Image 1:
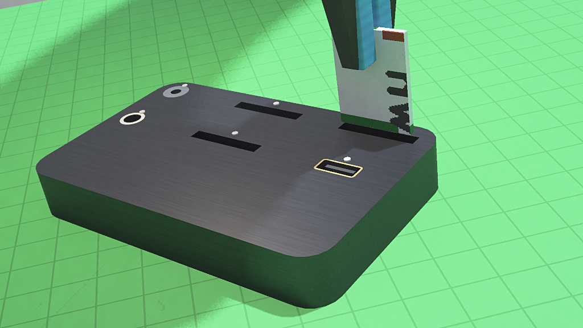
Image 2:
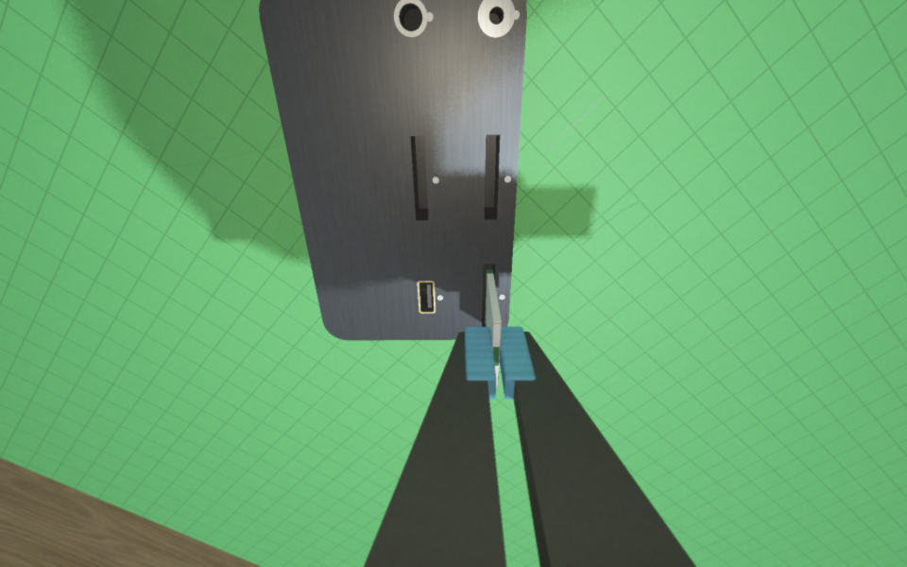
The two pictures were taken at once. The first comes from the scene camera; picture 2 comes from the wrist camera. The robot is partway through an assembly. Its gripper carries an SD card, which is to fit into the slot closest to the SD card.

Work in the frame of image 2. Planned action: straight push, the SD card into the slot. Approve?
Yes. It's lined up and straight, so slide it straight in.

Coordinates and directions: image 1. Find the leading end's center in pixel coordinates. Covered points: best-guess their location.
(376, 127)

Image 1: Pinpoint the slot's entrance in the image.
(377, 132)

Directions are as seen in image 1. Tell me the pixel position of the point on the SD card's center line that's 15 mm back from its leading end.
(372, 81)

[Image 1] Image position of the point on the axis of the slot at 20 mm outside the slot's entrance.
(372, 72)

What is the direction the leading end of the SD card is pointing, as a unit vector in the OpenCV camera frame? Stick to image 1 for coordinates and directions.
[0.13, 0.86, 0.50]

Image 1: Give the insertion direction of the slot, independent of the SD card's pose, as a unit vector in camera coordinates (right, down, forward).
[0.13, 0.86, 0.50]

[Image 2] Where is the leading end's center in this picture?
(488, 299)

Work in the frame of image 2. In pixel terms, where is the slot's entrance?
(488, 296)

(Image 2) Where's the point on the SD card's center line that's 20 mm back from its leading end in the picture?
(492, 332)

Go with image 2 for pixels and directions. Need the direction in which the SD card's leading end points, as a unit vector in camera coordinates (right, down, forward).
[0.01, -0.47, 0.88]

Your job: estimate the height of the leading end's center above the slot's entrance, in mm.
2

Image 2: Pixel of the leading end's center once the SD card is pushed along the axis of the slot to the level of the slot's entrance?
(488, 296)

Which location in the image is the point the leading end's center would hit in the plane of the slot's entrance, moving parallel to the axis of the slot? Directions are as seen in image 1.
(377, 132)
